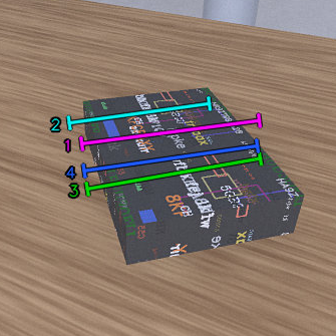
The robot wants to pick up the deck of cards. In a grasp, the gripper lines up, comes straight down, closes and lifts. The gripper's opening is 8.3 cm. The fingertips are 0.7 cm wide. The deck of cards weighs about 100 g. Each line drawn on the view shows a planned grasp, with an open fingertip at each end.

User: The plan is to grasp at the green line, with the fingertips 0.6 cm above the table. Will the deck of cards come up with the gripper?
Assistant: Yes
